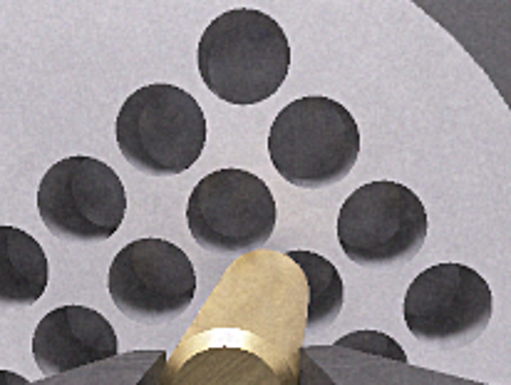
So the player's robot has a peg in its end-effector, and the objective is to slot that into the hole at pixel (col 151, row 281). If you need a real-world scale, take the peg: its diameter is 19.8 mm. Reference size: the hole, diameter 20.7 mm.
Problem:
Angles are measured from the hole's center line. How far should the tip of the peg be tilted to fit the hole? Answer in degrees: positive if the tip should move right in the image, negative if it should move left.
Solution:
-3°
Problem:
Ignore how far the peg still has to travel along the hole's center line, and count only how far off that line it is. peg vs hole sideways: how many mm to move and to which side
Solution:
26.5 mm, left
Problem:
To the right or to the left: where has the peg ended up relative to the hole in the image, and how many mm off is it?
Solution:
To the right, 26.5 mm
